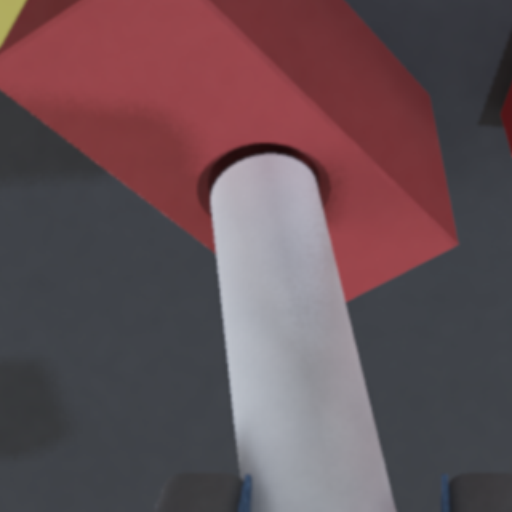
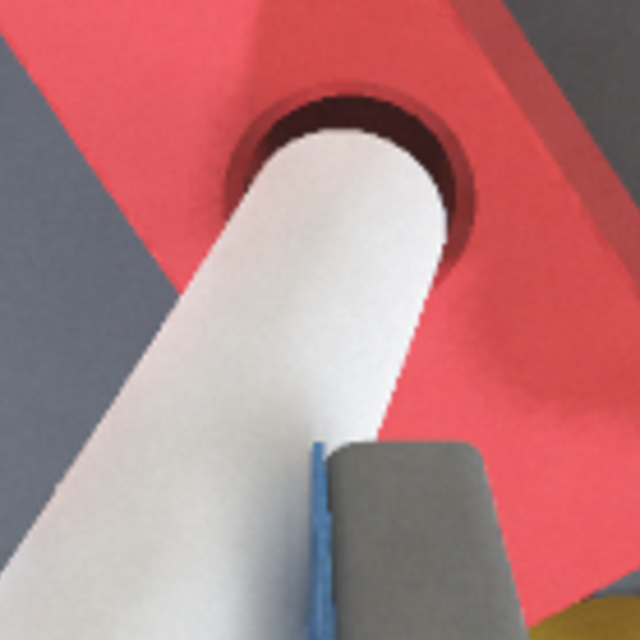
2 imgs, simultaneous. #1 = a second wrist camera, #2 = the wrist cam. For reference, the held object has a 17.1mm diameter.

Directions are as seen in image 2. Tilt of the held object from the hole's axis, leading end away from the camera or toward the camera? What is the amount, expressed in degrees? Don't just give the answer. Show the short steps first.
If it were straight, the held object would be seen about 19° from end-on
It's seen about 25° from end-on
Its back end leans 25 - 19 = 6° away from the camera, so its leading end points toward the camera
Answer: toward, 6 deg
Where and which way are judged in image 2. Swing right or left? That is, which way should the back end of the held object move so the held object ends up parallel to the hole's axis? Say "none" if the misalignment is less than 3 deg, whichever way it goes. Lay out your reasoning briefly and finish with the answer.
Leading end at [347, 218]
50 mm back along its center line: [205, 508]
If it were straight, that would be at [309, 468]
The difference has a component of 96.9 px left
At about 16.04 px/mm, that's 96.9 / 16.04 = 6.0 mm
Its back end leans asin(6.0 / 50) = 7° that way, so its leading end points right
Answer: right
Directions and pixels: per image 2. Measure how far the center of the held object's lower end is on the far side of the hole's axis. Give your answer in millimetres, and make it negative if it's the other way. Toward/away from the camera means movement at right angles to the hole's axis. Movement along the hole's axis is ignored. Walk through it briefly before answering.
Image 2: leading end at [347, 218], hole at [348, 201]
Image 1: leading end at [263, 191], hole at [264, 190]
Let g be the gap along the axis, d the offset away from image 2's camera, and s the offset to the right in image 2
s ≈ 0.1 mm
In image 2 it looks 1.5 mm out along the axis: 0.31 g + 0.95 d = 1.5
In image 1 it looks 0.2 mm out along the axis: 0.73 g - 0.69 d - 0.02 s = 0.2
Solving: g = 1.4 mm, d = 1.1 mm
Answer: 1.1
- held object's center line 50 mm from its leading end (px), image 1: [312, 470]
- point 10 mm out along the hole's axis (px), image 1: [263, 237]
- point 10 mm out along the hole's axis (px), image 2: [343, 239]
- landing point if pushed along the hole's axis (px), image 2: [348, 214]
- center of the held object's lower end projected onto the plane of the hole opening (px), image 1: [263, 185]
